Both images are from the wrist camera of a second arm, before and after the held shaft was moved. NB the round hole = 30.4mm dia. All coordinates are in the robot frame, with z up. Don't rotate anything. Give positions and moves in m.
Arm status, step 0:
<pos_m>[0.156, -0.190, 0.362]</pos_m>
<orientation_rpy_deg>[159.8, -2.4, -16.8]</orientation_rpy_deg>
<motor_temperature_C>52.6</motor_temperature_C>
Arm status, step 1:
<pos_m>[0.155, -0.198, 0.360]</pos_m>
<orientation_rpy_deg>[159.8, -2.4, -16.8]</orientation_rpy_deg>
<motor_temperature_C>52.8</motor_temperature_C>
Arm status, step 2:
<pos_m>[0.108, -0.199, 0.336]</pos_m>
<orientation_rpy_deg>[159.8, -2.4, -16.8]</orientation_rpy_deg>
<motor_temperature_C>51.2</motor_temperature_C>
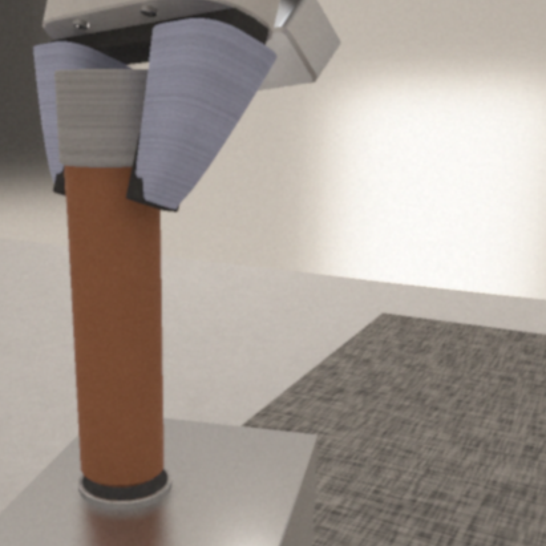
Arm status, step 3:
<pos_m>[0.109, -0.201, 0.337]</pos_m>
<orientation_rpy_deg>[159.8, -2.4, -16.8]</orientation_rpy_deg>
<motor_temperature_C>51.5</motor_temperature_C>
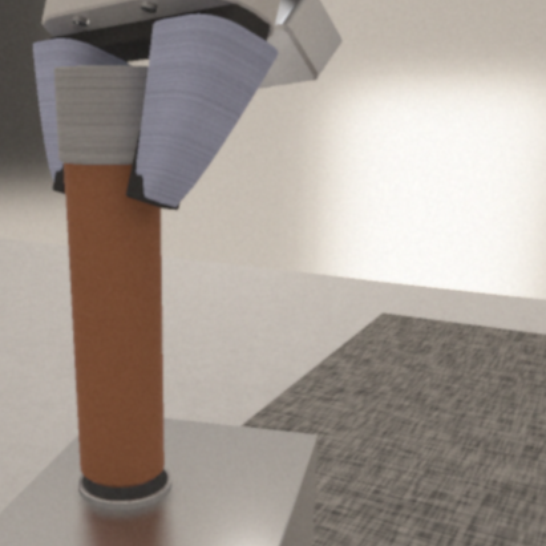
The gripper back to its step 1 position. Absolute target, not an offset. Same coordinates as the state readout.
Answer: [0.155, -0.198, 0.360]
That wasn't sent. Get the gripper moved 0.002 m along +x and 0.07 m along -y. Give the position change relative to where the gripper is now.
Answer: [0.002, -0.070, 0.000]
